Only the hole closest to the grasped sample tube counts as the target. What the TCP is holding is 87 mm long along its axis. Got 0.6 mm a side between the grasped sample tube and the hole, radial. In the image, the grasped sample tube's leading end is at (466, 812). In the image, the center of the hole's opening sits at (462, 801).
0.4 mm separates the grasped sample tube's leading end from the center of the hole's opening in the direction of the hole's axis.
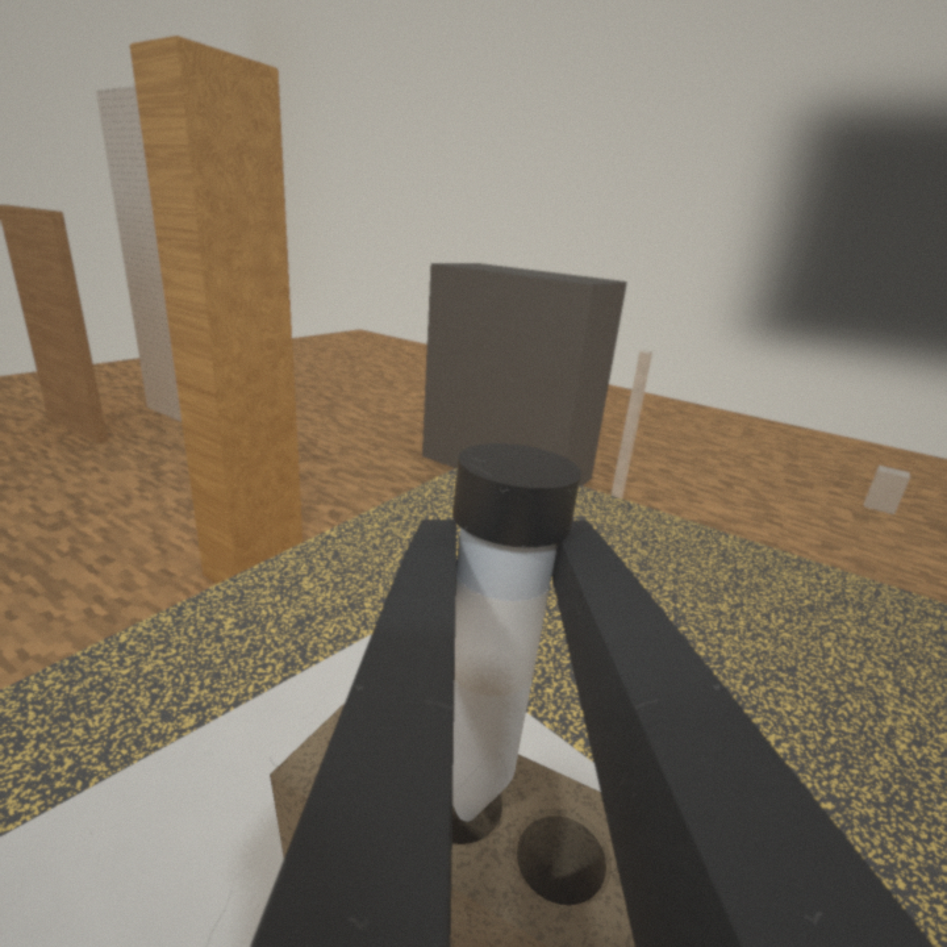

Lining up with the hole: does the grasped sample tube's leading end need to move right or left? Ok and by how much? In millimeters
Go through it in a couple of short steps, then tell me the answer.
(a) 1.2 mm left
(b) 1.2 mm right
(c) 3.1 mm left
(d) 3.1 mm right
Tip at (466, 812), hole at (462, 801)
Gap along the axis ≈ 0.4 mm
Pushed straight in, it lands at (466, 813)
Its miss has a component of 5.0 px right
Scale that way ≈ 4.26 px/mm
Offset = 5.0 / 4.26 = 1.2 mm
Final answer: a

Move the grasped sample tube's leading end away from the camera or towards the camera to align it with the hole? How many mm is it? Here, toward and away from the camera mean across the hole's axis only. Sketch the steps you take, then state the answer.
Tip at (466, 812), hole at (462, 801)
Gap along the axis ≈ 0.4 mm
Pushed straight in, it lands at (466, 813)
Its miss has a component of 11.9 px towards the camera
Scale that way ≈ 3.94 px/mm
Offset = 11.9 / 3.94 = 3.0 mm
Final answer: 3.0 mm away

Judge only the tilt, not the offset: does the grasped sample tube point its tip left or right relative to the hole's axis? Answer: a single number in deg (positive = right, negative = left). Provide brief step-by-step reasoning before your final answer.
Tip at (466, 812)
50 mm back along its center line: (493, 634)
If it were straight, that would be at (469, 635)
The difference has a component of 24.4 px right
At about 5.01 px/mm, that's 24.4 / 5.01 = 4.9 mm
Its back end leans asin(4.9 / 50) = 6° that way, so its tip points left
Final answer: -6

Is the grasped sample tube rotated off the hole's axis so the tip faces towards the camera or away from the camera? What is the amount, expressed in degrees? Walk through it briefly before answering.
If it were straight, the grasped sample tube would be seen about 37° from end-on
It's seen about 38° from end-on
Its back end leans 38 - 37 = 1° away from the camera, so its tip points towards the camera
Final answer: 1° towards

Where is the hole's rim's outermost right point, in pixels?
(502, 801)

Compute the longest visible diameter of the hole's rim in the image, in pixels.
81

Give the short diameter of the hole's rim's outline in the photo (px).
74

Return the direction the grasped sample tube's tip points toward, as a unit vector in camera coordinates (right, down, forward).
[-0.11, 0.93, 0.36]

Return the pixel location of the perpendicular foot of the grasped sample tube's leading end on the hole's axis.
(462, 800)

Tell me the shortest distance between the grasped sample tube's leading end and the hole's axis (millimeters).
3.2

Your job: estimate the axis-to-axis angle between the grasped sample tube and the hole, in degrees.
6
